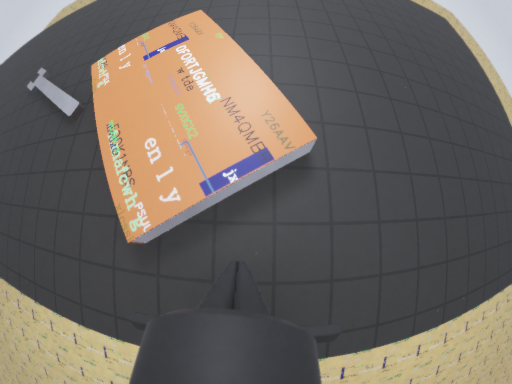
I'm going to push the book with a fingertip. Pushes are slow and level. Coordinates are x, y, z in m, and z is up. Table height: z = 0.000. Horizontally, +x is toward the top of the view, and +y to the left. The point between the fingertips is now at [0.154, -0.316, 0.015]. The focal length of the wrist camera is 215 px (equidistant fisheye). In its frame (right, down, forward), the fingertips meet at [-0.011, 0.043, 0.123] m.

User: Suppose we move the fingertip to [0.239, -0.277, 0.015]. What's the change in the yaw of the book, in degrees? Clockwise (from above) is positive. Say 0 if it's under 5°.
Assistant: 0

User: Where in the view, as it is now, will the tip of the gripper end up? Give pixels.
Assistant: [185, 136]

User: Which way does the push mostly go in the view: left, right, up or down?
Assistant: up

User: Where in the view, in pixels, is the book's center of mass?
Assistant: [170, 90]

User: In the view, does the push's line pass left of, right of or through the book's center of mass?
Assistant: Through it
